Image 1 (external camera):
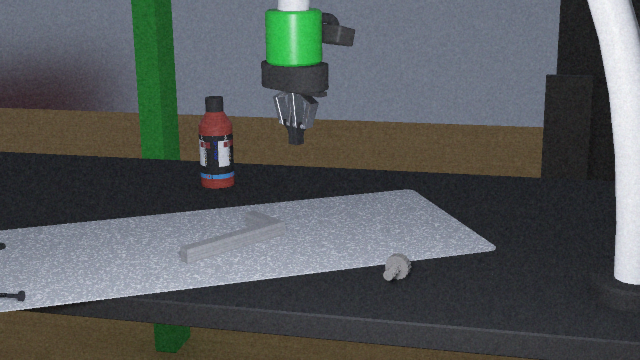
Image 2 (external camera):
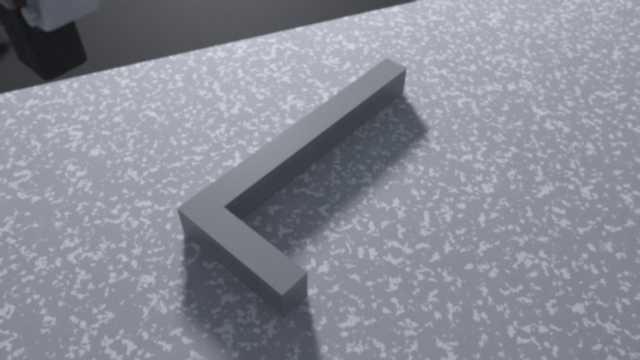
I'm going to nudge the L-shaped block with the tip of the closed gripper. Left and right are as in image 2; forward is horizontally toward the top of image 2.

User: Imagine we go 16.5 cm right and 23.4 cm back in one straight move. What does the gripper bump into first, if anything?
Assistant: The bottle
